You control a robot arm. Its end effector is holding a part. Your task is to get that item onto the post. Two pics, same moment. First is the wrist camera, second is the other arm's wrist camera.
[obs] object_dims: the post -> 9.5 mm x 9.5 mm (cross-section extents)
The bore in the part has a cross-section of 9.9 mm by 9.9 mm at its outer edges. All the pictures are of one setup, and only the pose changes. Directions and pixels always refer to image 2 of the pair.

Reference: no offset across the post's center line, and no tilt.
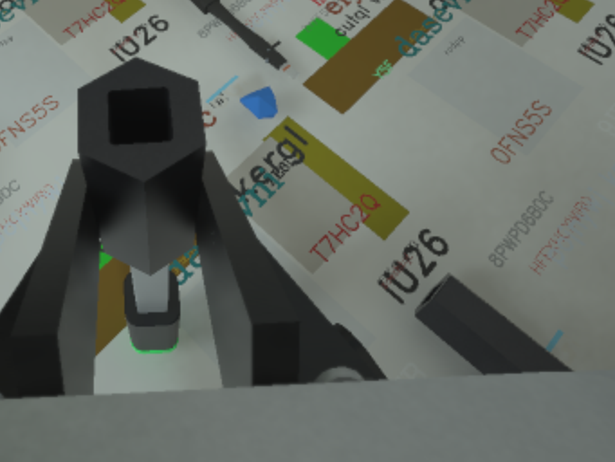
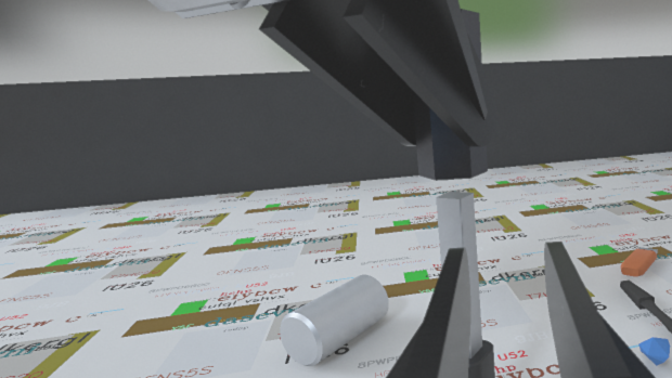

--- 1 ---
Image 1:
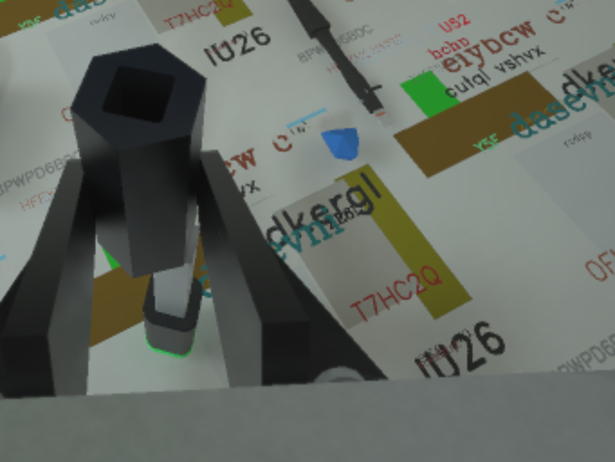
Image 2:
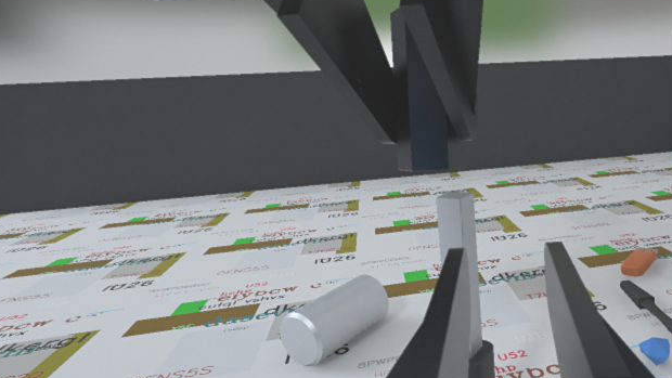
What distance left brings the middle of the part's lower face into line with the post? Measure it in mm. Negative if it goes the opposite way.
-6.6

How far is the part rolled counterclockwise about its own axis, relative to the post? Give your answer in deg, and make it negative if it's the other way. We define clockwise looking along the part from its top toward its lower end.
-2

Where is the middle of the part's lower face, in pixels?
(432, 169)

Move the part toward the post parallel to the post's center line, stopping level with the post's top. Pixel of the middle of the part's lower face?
(434, 195)

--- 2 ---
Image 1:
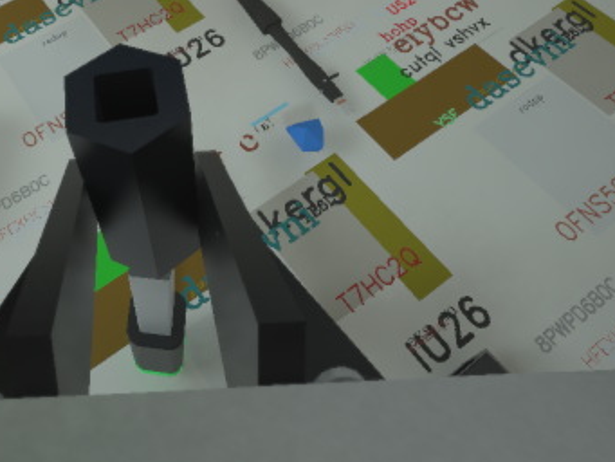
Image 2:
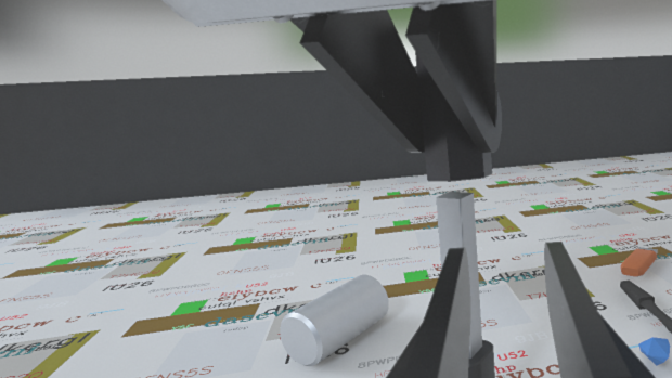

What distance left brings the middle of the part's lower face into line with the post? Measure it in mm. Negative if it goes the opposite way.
2.3

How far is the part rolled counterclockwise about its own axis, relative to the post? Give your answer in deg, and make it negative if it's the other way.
13

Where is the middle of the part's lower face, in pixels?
(460, 178)

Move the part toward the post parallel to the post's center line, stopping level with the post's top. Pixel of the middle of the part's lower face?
(461, 192)

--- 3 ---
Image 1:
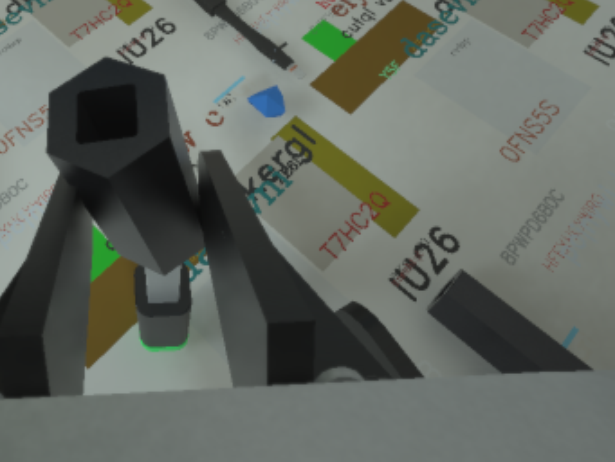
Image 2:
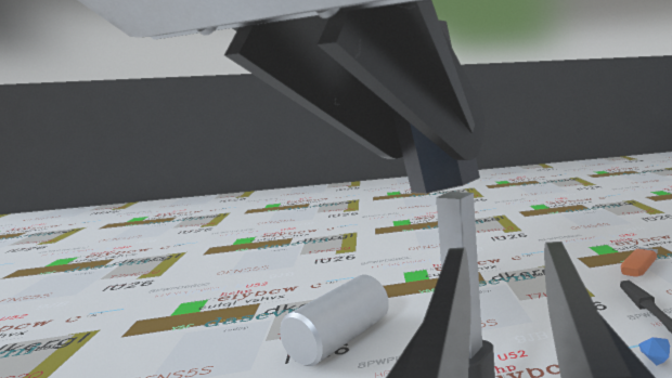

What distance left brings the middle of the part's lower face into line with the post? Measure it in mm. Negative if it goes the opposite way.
-2.7

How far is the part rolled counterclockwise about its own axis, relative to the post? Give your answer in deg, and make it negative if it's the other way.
-1

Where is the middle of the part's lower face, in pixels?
(446, 185)

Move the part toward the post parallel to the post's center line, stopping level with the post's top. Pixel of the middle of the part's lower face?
(446, 198)
